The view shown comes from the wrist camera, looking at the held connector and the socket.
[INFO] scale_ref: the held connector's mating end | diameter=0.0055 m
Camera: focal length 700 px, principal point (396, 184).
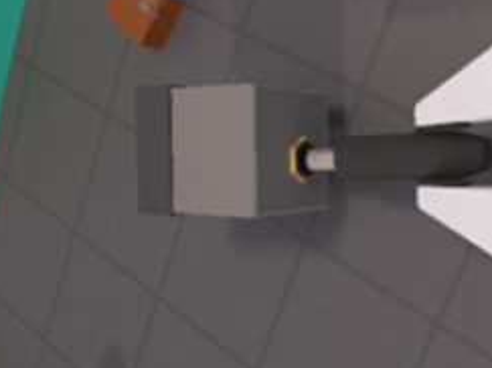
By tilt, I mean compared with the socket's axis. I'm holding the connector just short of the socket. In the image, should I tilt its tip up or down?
Up
